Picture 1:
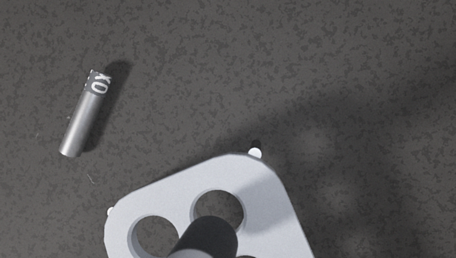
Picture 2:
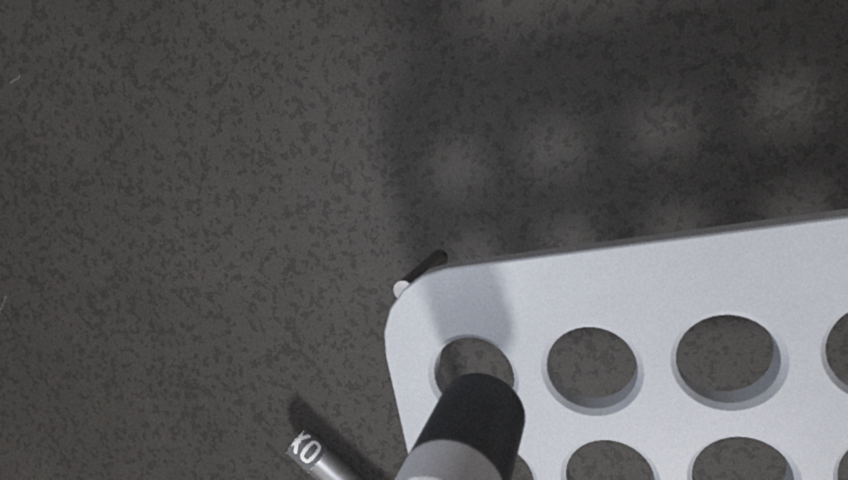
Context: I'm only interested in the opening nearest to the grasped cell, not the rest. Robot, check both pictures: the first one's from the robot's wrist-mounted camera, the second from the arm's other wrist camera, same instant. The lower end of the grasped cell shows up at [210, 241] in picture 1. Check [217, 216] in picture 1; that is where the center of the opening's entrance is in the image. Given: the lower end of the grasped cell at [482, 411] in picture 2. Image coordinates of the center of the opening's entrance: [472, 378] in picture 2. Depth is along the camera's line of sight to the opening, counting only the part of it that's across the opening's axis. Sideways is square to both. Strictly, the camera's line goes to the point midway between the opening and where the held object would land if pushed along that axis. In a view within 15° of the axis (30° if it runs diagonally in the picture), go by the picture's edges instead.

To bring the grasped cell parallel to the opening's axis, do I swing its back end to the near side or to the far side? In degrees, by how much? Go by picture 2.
2° to the near side
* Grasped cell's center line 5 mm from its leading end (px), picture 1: [207, 248]
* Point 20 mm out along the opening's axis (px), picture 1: [208, 239]
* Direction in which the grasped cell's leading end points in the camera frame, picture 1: [0.14, -0.06, 0.99]
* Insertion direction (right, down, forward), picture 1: [0.11, -0.06, 0.99]
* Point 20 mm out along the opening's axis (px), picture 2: [450, 422]
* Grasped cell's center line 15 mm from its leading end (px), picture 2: [465, 453]
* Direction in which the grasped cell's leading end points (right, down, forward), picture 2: [0.30, -0.24, 0.92]
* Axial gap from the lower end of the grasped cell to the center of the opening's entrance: 11 mm
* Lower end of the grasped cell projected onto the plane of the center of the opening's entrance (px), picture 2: [491, 387]
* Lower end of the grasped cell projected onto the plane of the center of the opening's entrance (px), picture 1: [215, 228]
